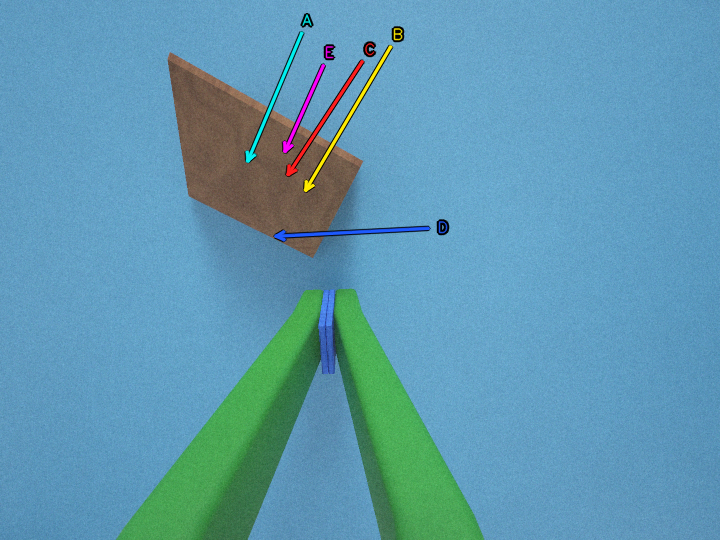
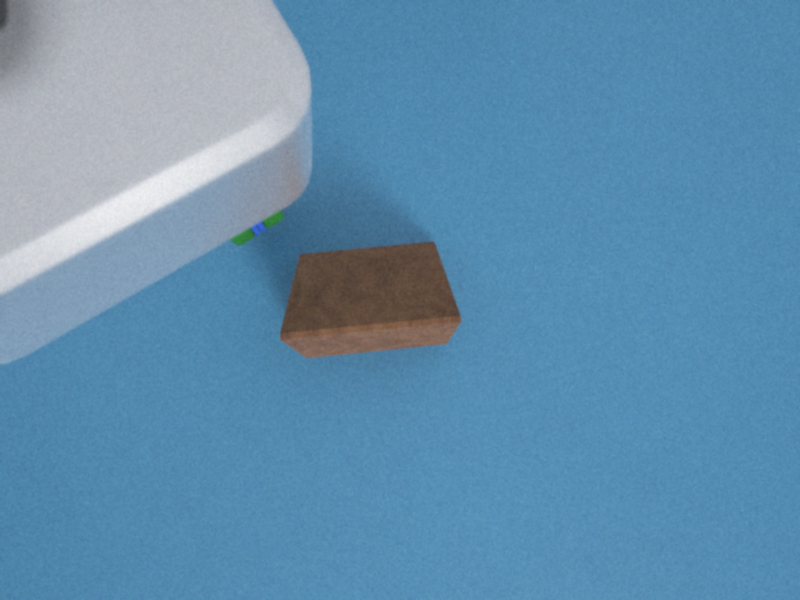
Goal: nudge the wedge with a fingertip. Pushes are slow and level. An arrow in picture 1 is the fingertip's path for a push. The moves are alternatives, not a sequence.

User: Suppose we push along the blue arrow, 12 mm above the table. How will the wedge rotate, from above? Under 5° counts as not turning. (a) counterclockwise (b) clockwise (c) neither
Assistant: b

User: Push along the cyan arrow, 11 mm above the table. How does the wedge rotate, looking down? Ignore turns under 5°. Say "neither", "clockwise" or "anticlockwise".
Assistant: anticlockwise

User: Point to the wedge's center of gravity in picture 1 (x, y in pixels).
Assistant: (272, 165)
